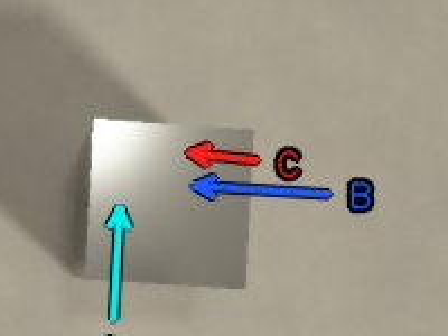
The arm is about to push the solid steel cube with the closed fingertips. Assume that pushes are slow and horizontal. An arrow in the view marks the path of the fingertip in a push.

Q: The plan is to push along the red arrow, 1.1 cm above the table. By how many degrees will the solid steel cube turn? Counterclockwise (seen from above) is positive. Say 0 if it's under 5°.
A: 13
